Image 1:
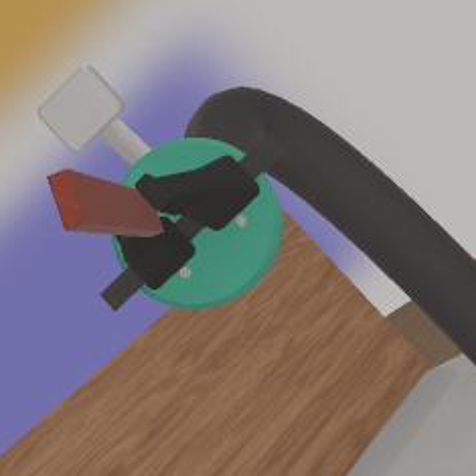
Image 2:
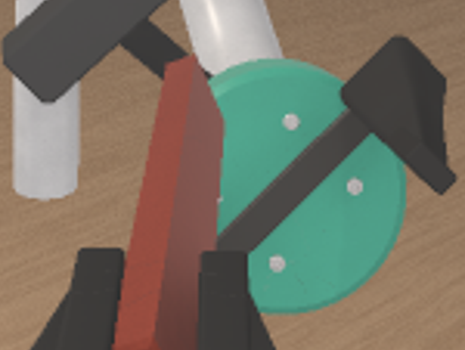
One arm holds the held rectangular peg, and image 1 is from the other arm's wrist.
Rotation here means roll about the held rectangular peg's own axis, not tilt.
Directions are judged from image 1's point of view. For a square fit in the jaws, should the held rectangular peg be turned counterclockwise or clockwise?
counterclockwise
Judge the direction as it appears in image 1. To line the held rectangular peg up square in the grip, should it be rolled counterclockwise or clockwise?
counterclockwise
